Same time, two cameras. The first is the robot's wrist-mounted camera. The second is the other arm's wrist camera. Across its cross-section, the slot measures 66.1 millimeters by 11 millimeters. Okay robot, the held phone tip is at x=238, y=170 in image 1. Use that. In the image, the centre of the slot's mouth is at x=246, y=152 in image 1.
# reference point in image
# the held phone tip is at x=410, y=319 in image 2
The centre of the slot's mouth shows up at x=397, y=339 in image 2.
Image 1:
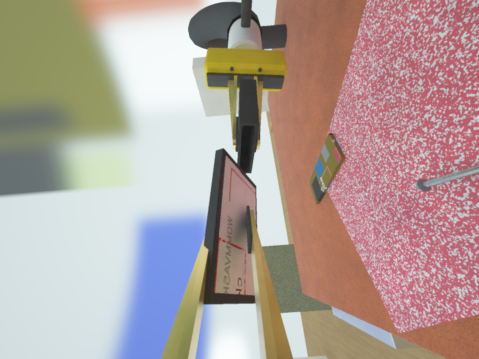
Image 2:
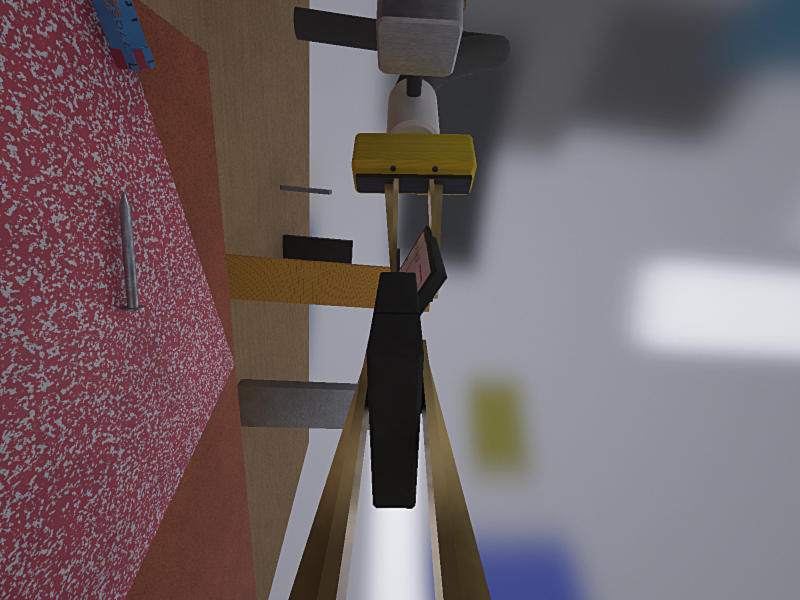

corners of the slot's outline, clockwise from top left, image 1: x=241, y=125, x=255, y=125, x=249, y=172, x=239, y=172
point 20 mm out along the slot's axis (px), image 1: x=246, y=170
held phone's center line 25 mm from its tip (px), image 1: x=237, y=195
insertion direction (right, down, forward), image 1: [0.01, -0.85, 0.53]
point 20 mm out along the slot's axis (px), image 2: x=397, y=319
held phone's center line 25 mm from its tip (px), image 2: x=410, y=299
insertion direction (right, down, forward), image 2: [-0.01, 0.44, -0.90]
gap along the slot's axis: 20 mm
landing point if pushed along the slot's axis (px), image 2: x=411, y=339
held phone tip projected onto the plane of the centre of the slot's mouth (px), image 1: x=238, y=152
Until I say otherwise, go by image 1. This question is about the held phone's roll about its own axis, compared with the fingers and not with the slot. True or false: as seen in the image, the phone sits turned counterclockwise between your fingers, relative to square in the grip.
True
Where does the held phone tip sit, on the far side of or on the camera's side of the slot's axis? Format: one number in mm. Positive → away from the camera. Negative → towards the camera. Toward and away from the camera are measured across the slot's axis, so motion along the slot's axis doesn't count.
0
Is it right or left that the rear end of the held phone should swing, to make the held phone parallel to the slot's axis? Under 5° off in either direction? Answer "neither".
neither
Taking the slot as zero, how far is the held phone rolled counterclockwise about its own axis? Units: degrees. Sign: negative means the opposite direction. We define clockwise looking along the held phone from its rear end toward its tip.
29
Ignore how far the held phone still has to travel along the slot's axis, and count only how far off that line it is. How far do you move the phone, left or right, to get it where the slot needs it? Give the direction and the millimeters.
7 mm right
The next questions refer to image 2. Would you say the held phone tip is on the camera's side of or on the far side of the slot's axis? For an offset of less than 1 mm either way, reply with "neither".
neither
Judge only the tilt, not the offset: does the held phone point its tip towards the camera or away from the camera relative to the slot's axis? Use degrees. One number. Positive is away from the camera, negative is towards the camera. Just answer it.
0
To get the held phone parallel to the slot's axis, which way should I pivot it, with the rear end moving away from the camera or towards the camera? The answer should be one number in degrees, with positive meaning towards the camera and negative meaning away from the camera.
0
